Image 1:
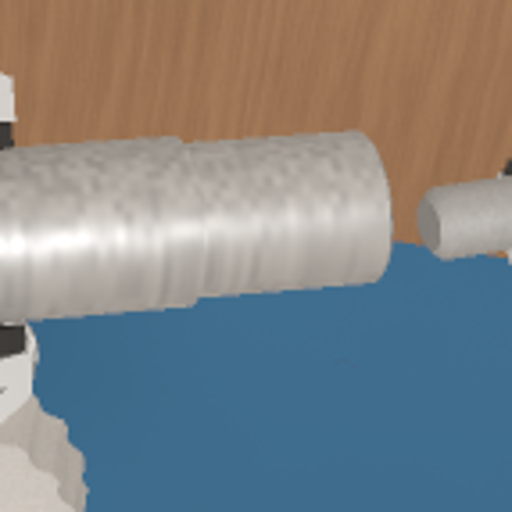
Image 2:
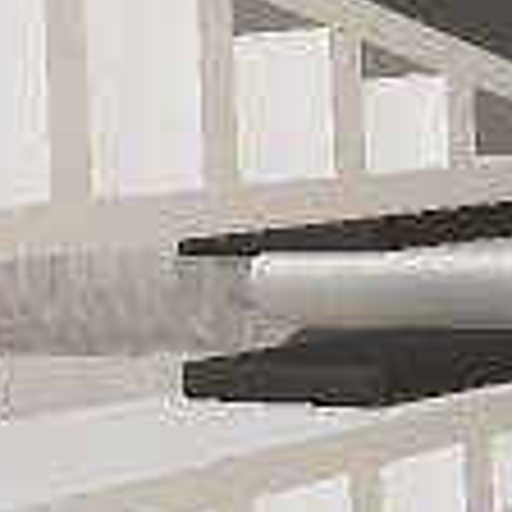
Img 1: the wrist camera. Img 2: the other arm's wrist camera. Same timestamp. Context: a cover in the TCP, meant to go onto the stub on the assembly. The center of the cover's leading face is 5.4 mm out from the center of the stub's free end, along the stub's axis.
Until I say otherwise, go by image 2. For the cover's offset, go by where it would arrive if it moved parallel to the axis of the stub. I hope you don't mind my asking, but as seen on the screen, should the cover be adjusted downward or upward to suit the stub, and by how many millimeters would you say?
Downward, 1 mm
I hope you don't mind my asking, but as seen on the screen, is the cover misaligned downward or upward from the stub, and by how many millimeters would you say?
Upward, 1 mm
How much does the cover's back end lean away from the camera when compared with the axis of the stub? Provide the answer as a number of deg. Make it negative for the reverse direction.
+5.3
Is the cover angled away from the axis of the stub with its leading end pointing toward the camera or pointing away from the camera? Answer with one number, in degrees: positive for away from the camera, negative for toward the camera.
-5.3
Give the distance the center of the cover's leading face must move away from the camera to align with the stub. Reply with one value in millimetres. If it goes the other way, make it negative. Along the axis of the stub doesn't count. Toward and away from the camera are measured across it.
-2
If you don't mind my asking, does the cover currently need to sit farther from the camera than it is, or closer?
closer
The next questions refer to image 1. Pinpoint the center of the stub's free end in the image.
[428, 225]
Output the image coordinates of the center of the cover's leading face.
[365, 206]
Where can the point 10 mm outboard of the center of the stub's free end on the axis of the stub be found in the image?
[322, 242]
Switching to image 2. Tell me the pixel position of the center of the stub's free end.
[277, 280]
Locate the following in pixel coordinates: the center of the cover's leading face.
[252, 261]
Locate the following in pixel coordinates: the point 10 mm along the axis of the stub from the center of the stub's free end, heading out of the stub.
[189, 280]
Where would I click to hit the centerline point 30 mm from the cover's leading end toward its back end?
[48, 265]
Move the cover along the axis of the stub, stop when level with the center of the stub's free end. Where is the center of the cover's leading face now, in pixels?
[300, 260]
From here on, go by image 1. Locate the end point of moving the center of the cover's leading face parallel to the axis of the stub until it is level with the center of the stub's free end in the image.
[422, 197]
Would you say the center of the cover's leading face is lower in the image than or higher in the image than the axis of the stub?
Higher
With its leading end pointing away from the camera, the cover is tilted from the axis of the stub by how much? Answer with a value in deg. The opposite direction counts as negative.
-3.4
